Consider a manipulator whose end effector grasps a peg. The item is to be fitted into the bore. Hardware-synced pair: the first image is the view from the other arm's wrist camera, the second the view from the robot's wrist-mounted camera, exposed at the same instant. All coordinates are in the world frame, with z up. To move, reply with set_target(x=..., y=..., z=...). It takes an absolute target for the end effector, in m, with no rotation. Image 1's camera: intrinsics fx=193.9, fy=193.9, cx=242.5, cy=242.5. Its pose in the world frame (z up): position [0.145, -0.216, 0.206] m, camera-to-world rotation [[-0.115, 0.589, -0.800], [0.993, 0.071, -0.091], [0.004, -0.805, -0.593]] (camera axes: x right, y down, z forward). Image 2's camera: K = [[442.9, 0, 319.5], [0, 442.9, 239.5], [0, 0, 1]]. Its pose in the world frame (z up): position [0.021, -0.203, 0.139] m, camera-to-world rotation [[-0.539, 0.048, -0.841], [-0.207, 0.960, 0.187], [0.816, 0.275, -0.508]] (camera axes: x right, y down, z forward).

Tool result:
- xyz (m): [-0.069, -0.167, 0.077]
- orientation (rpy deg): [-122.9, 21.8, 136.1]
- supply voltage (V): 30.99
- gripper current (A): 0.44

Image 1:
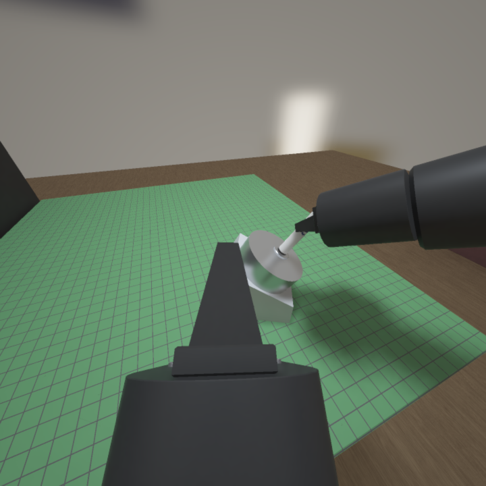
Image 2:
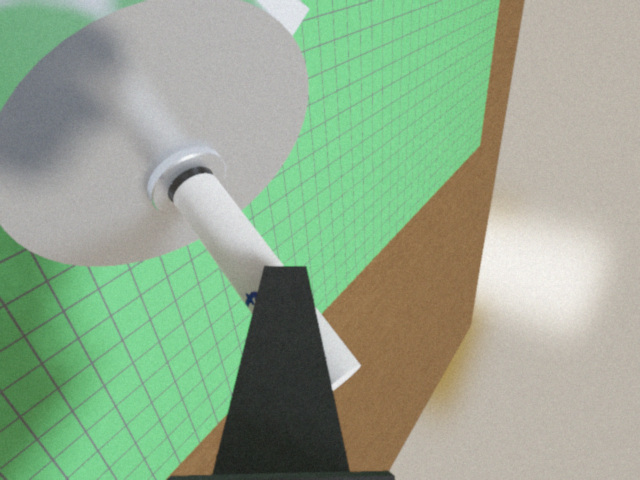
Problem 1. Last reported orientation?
[-122.9, 21.8, 136.1]
